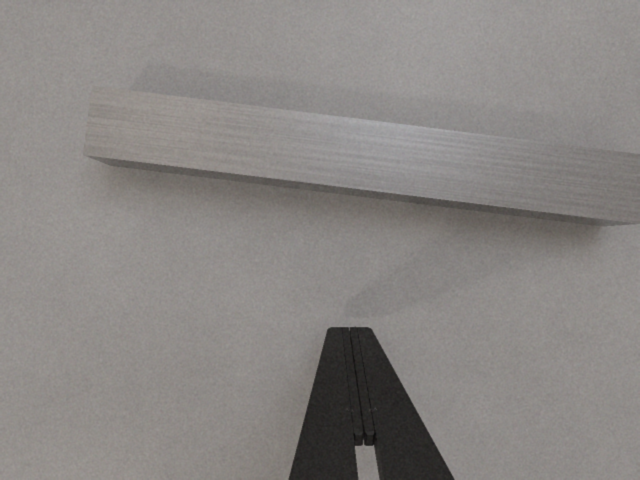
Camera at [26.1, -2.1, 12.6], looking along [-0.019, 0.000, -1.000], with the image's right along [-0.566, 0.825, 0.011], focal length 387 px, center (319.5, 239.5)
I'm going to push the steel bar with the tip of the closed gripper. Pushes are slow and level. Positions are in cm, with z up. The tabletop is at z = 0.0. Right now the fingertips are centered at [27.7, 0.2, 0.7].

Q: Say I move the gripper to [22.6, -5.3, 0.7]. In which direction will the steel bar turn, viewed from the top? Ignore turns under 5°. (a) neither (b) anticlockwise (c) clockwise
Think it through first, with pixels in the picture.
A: The push goes from [348, 331] to [293, 94].
In the picture, it goes mostly up.
The center of mass is at [364, 160].
The push's line passes left of the center of mass.
Pushing up, left of the center of mass, turns it clockwise.
Answer: c

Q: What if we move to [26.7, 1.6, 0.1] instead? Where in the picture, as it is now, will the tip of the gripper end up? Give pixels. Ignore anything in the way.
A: [400, 326]
